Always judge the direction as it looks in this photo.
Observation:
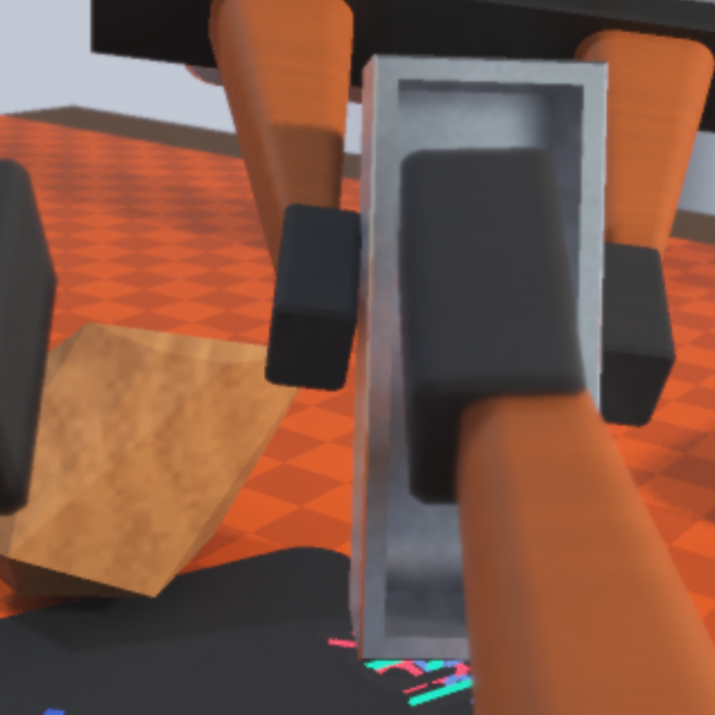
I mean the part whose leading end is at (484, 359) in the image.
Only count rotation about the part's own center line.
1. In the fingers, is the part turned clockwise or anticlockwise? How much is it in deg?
6 degrees anticlockwise

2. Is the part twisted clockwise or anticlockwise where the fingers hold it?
Anticlockwise
